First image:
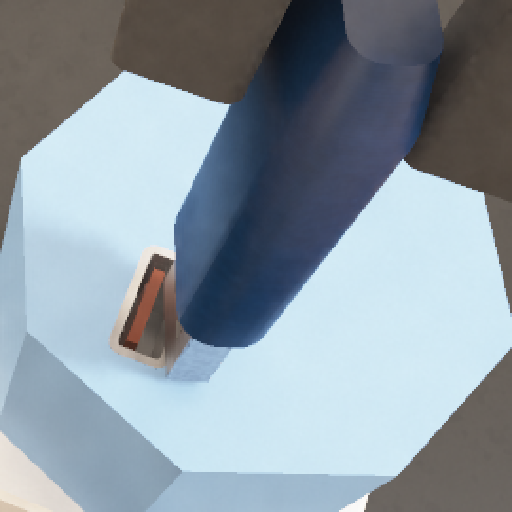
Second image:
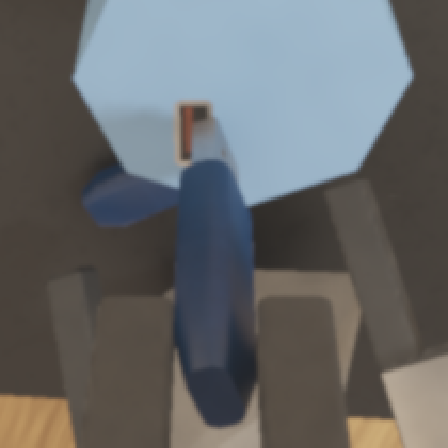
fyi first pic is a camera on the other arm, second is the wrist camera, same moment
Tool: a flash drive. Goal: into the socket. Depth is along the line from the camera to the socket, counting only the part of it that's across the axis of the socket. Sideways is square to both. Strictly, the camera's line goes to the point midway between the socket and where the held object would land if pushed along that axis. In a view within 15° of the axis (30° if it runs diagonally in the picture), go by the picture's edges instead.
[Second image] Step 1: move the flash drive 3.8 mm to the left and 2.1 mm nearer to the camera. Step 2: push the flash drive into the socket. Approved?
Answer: Not yet. Twist the flash drive 18.7° clockwise, as seen from its rear end. Then make that move, and push it straight in.
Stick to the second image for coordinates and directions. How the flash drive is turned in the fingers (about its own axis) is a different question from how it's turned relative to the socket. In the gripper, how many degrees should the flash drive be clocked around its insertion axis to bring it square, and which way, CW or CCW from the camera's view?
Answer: 18.7° CW
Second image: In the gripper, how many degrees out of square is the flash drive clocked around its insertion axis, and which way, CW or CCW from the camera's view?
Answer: 18.7° CCW
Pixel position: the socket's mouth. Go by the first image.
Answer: (155, 305)
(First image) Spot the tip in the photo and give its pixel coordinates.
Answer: (185, 330)
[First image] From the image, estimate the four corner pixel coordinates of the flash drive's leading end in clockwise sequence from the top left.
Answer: (163, 280), (204, 283), (208, 383), (165, 380)
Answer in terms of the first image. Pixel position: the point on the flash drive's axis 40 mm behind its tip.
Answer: (341, 74)
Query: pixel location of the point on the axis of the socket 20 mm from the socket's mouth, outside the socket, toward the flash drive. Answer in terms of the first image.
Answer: (212, 205)
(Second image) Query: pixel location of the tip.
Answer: (215, 145)
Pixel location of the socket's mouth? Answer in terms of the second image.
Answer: (193, 133)
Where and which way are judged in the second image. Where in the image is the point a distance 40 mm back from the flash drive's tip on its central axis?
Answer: (215, 348)
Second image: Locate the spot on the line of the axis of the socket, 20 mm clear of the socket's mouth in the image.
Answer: (192, 222)
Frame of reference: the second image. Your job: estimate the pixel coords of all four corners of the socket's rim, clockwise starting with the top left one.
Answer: (179, 104), (207, 104), (207, 161), (180, 161)
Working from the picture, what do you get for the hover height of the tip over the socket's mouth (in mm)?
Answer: 0.7 mm
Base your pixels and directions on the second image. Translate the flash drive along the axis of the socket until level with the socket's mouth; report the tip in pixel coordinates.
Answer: (215, 142)
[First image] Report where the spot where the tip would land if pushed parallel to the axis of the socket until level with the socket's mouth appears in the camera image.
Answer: (183, 333)
